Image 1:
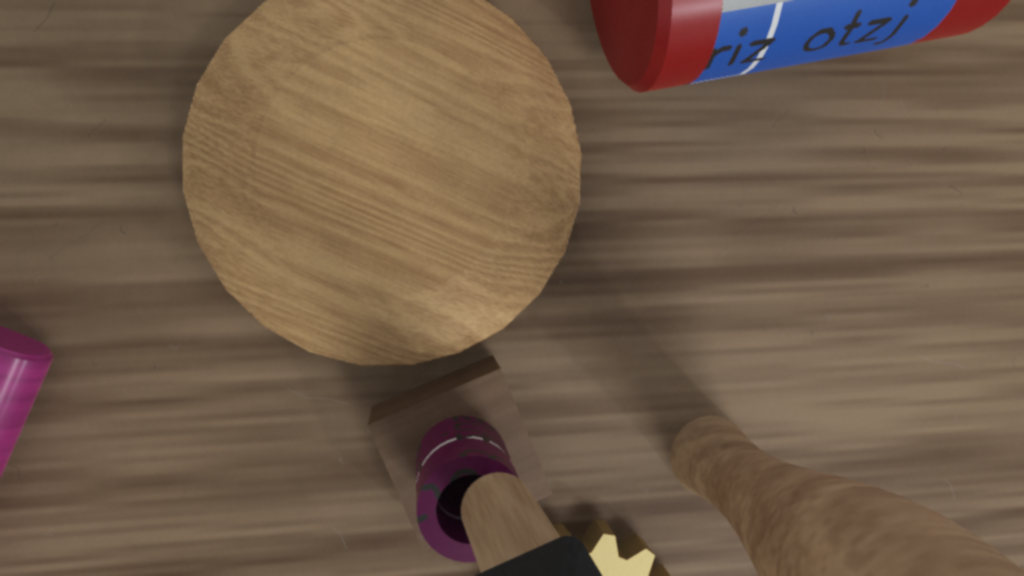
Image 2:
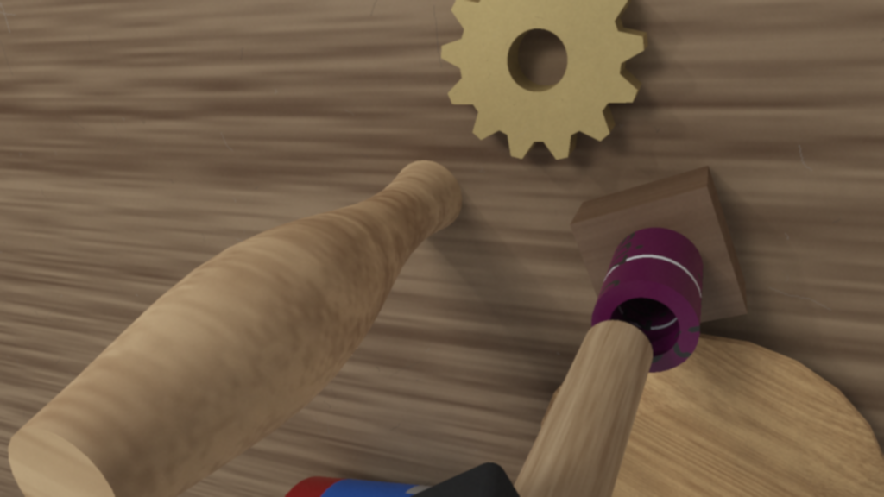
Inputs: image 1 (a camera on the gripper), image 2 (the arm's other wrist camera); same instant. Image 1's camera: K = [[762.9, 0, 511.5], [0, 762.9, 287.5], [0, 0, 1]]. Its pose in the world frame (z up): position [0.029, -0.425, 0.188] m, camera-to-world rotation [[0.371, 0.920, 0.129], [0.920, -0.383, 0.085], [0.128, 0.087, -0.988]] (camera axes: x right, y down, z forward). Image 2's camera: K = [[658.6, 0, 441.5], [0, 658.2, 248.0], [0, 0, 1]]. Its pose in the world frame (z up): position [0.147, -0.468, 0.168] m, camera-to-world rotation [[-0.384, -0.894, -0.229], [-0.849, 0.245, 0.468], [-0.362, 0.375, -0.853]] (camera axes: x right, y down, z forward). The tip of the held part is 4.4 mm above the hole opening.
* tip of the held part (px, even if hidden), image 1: [495, 504]
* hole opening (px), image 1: [471, 509]
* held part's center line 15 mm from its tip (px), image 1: [510, 534]
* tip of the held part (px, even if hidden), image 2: [619, 345]
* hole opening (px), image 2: [643, 327]
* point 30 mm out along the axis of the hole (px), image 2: [625, 413]
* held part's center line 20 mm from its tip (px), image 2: [597, 402]
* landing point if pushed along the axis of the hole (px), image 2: [622, 334]
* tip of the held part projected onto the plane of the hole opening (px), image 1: [493, 496]
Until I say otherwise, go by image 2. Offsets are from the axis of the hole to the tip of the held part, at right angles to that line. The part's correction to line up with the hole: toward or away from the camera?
Toward
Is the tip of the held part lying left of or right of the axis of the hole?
left
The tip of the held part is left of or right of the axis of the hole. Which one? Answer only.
left
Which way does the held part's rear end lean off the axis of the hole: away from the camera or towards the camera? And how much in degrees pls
2 degrees away
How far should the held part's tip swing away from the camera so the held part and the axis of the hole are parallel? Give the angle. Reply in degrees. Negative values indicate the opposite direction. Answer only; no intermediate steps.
2
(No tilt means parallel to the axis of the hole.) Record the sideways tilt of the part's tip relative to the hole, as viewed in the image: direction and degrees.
Right, 3°
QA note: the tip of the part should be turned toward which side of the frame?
Left
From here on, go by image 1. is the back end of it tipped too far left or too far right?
right
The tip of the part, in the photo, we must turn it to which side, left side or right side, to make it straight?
right
